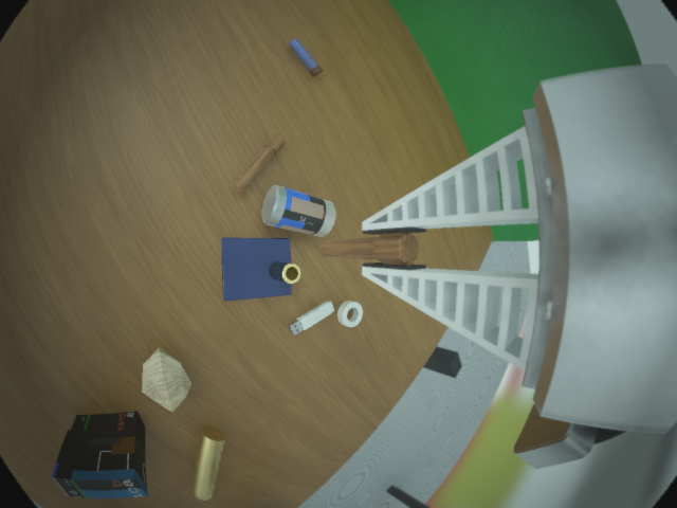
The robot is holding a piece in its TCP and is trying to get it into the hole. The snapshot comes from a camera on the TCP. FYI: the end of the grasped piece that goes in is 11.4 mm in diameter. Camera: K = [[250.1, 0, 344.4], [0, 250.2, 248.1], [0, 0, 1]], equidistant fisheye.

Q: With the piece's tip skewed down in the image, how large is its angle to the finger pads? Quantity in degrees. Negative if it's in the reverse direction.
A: 0

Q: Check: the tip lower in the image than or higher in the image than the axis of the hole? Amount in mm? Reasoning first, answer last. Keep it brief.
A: Tip at (325, 248), hole at (292, 273)
Gap along the axis ≈ 49.4 mm
Pushed straight in, it lands at (293, 248)
Its miss has a component of 25.1 px up in the image
Scale that way ≈ 1.21 px/mm
Offset = 25.1 / 1.21 = 20.7 mm
Answer: higher, 20.7 mm

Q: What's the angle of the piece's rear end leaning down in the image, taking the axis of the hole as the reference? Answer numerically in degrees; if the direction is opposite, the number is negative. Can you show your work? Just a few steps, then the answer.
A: Tip at (325, 248)
50 mm back along its center line: (380, 248)
If it were straight, that would be at (380, 248)
The difference has a component of 0.0 px up in the image
At about 1.97 px/mm, that's 0.0 / 1.97 = 0.0 mm
Its rear end leans asin(0.0 / 50) = 0° that way
Answer: 0

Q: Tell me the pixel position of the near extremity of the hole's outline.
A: (285, 273)

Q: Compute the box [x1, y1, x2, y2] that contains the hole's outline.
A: [285, 266, 298, 280]

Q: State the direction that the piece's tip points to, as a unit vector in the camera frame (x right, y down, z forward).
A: [-0.61, 0.00, 0.79]
